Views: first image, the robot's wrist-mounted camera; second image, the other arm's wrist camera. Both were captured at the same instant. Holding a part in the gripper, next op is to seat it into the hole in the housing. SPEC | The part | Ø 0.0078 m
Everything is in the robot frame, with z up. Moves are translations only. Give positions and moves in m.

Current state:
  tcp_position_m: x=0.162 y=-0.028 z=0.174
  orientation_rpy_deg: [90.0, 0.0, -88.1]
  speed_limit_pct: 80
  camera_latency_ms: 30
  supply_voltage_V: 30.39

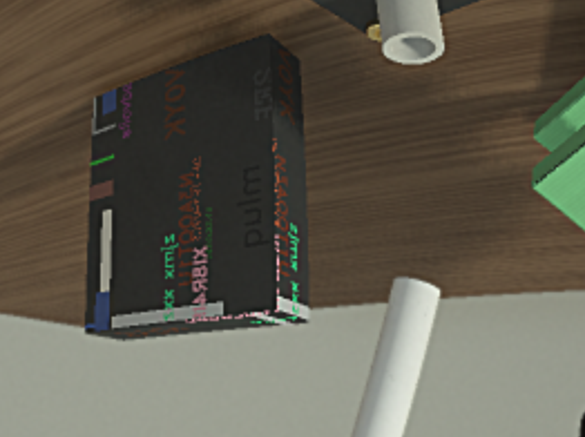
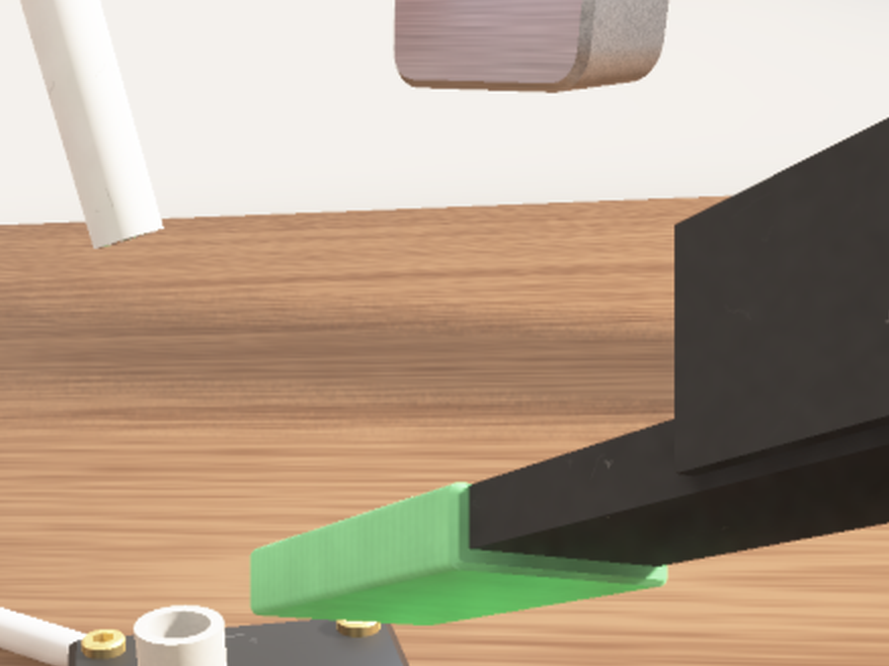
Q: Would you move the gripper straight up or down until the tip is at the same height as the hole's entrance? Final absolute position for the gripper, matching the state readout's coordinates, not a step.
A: x=0.162 y=-0.028 z=0.129
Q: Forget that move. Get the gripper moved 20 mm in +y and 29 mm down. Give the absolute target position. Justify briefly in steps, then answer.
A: Now at x=0.162 y=-0.028 z=0.174
Move by x=0.000 y=0.020 z=-0.029
x: 0.162 + 0.000 = 0.162
y: -0.028 + 0.020 = -0.008
z: 0.174 - 0.029 = 0.145
Answer: x=0.162 y=-0.008 z=0.145
